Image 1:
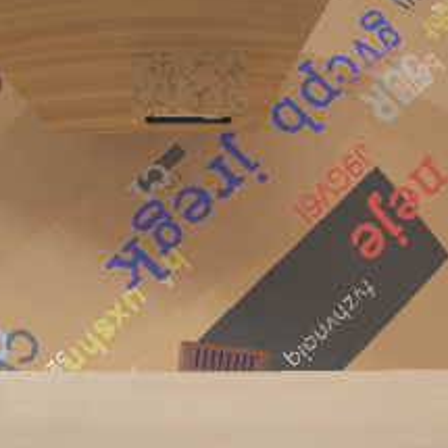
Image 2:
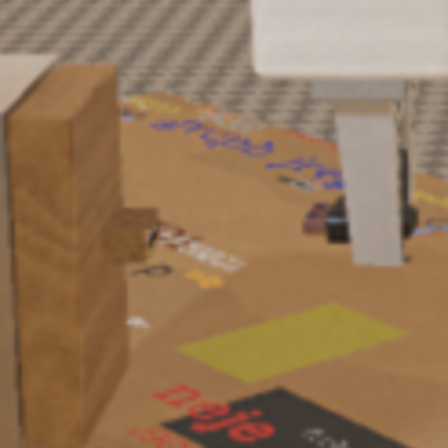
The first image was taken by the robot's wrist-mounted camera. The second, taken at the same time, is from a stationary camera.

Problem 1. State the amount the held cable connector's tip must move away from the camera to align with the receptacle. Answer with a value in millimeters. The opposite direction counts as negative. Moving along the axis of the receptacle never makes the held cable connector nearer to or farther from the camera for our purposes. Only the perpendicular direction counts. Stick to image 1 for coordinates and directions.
3

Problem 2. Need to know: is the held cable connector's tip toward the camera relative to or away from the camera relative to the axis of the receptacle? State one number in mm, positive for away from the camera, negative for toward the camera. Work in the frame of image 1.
-3

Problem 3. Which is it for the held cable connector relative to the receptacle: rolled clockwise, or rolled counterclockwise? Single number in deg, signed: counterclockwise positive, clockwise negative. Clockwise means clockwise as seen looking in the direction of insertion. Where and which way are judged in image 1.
0.8

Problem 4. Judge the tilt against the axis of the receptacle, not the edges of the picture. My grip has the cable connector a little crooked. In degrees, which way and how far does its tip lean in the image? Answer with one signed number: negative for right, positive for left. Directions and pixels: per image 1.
-6.8°

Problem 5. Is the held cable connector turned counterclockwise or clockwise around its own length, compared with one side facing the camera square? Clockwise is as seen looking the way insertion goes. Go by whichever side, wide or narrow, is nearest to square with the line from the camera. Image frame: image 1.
Clockwise

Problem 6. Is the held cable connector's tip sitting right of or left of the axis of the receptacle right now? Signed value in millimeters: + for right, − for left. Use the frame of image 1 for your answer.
7

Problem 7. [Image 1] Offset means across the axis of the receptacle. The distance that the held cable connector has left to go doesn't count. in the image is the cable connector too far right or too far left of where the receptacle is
too far right
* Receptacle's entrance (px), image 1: (188, 119)
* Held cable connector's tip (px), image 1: (225, 347)
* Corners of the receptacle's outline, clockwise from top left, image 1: (144, 115), (232, 116), (230, 124), (146, 123)
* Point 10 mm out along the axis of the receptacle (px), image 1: (188, 169)
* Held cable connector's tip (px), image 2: (309, 217)
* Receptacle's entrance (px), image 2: (152, 235)
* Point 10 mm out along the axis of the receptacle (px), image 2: (188, 236)
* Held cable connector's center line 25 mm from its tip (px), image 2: (397, 221)
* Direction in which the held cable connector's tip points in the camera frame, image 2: [-0.97, -0.01, 0.25]
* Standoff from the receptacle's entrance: 43 mm
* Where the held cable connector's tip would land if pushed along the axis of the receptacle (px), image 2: (156, 216)
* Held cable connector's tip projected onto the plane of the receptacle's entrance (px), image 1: (224, 114)

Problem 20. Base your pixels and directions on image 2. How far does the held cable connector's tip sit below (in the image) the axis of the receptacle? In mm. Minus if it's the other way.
-5

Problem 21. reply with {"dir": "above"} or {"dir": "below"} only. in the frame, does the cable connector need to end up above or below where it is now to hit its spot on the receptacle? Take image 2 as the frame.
{"dir": "below"}

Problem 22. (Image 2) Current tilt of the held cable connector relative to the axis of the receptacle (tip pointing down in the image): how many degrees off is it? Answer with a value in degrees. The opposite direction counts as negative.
-1.9

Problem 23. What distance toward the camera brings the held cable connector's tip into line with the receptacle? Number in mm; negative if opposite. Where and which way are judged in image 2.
5

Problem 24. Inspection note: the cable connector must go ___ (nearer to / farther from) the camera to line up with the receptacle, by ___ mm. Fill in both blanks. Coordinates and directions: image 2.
Nearer to, 5 mm
